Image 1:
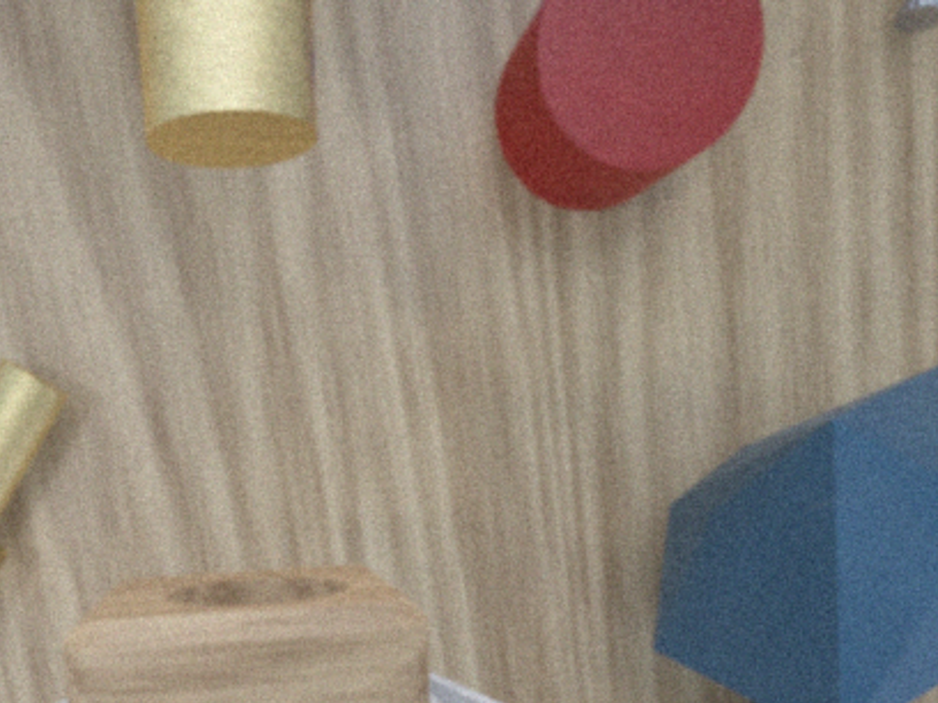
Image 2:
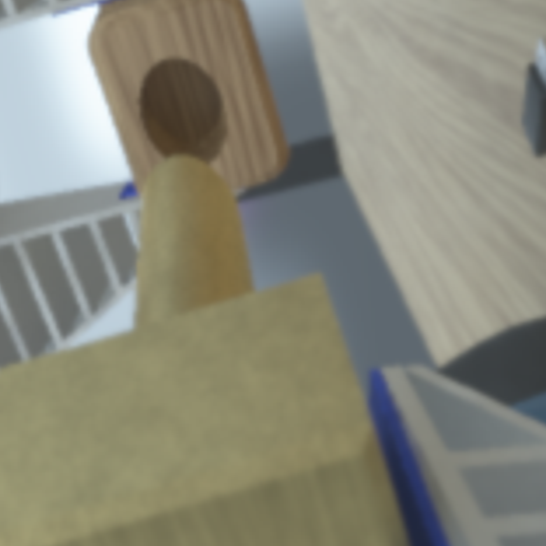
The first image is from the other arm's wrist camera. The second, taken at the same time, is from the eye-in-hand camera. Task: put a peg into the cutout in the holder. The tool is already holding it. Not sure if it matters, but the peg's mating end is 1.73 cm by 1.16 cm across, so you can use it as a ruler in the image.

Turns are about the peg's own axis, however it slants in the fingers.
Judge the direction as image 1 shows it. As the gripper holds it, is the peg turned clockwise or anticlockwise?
clockwise
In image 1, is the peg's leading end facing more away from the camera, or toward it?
toward
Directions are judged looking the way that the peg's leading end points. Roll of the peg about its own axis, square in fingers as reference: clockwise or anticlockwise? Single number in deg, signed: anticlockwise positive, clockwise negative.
14
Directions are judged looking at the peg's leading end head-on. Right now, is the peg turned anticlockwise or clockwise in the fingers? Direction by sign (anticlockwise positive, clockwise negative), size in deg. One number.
-14
